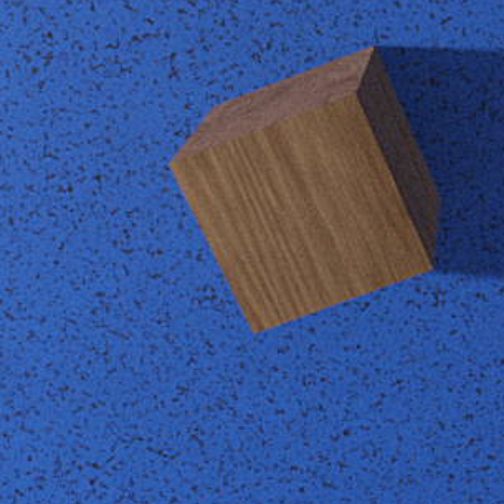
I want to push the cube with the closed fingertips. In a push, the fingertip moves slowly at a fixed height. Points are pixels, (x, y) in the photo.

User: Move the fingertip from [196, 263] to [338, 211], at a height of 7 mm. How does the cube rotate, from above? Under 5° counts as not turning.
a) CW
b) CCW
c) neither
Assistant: b
